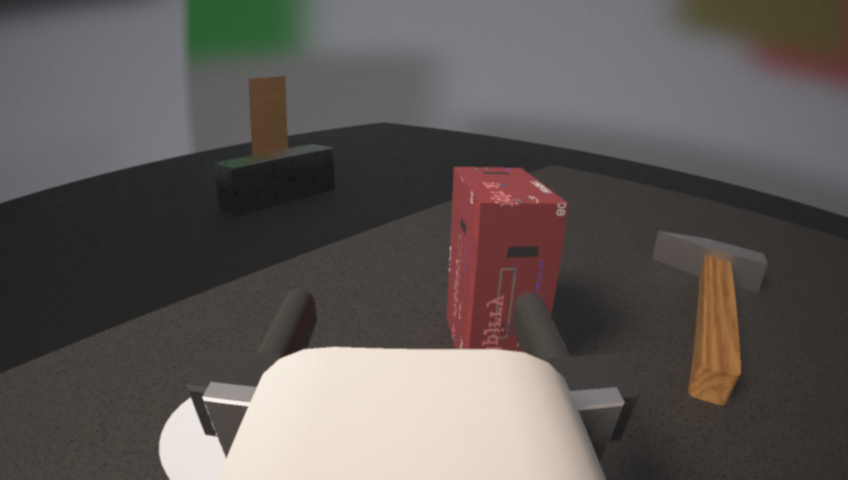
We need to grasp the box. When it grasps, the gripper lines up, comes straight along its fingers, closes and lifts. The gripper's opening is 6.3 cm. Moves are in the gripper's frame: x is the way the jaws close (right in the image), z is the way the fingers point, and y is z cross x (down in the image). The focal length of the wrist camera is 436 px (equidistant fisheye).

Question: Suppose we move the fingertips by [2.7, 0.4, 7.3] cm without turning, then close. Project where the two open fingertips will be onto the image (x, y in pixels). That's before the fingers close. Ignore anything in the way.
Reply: [406, 236] and [536, 238]

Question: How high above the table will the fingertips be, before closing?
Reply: 6.8 cm

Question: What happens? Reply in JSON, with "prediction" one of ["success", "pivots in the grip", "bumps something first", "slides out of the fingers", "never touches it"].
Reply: {"prediction": "bumps something first"}

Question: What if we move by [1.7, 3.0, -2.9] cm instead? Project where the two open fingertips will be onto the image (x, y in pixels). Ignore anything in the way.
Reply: [366, 442] and [568, 437]

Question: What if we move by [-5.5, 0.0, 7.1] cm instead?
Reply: [240, 229] and [365, 230]

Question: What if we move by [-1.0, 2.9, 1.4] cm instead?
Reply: [306, 351] and [469, 355]

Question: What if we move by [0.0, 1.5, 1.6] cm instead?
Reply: [329, 320] and [499, 322]
